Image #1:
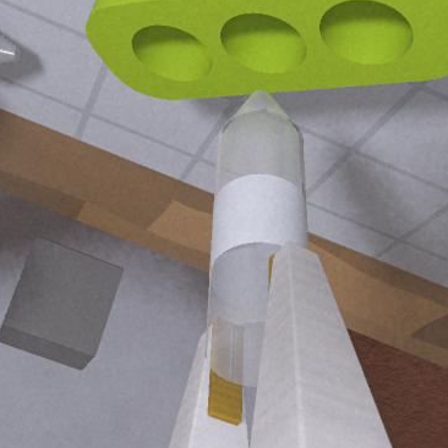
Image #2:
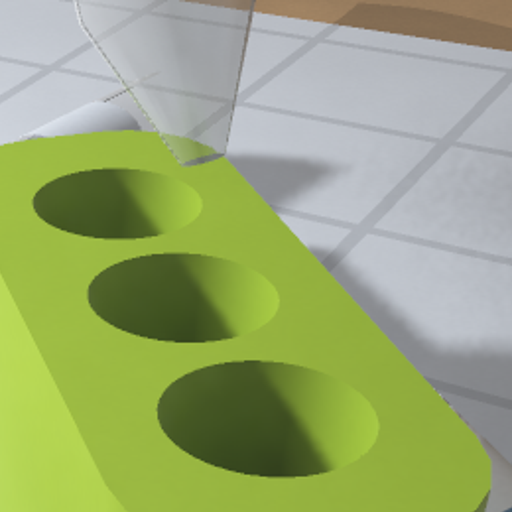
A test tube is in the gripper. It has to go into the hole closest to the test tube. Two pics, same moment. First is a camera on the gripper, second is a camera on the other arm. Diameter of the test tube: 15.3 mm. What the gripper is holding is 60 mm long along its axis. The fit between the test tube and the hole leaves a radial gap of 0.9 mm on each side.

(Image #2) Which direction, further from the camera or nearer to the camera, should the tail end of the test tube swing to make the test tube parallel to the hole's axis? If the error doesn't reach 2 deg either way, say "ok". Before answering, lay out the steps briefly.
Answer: If it were straight, the test tube would be seen about 67° from end-on
It's seen about 81° from end-on
Its tail end leans 81 - 67 = 14° further from the camera, so its tip points nearer to the camera
Answer: Nearer
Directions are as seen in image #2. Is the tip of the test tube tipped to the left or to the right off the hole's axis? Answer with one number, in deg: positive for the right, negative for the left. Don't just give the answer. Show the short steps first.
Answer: Tip at (203, 159)
10 mm back along its center line: (178, 43)
If it were straight, that would be at (213, 44)
The difference has a component of 35.4 px to the left
At about 12.19 px/mm, that's 35.4 / 12.19 = 2.9 mm
Its tail end leans asin(2.9 / 10) = 17° that way, so its tip points to the right
Answer: +17
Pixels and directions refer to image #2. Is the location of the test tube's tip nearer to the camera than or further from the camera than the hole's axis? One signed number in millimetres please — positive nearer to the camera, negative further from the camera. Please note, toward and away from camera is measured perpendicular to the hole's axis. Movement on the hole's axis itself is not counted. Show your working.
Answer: Image #2: tip at (203, 159), hole at (182, 295)
Image #1: tip at (260, 98), hole at (263, 44)
Let g be the gap along the axis, d the offset away from image #2's camera, and s the offset to the right in image #2
s ≈ 0.8 mm
In image #2 it looks 11.7 mm out along the axis: 0.88 g + 0.47 d = 11.7
In image #1 it looks 2.4 mm across the axis (right is positive): 0.98 d + 0.21 s = 2.4
Solving: g = 12.1 mm, d = 2.3 mm
Answer: -2.3
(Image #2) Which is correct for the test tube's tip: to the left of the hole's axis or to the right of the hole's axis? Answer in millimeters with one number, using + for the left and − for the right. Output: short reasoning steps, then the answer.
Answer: Tip at (203, 159), hole at (182, 295)
Gap along the axis ≈ 12.0 mm
Pushed straight in, it lands at (191, 284)
Its miss has a component of 8.6 px to the right
Scale that way ≈ 11.16 px/mm
Offset = 8.6 / 11.16 = 0.8 mm
Answer: -0.8
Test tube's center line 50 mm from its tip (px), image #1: (259, 300)
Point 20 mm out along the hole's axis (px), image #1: (238, 128)
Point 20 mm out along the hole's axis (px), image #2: (201, 78)
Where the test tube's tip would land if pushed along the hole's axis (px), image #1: (275, 48)
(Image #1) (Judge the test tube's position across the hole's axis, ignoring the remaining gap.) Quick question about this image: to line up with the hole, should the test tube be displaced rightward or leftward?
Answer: It should be displaced leftward.
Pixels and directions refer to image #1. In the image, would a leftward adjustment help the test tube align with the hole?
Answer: Yes
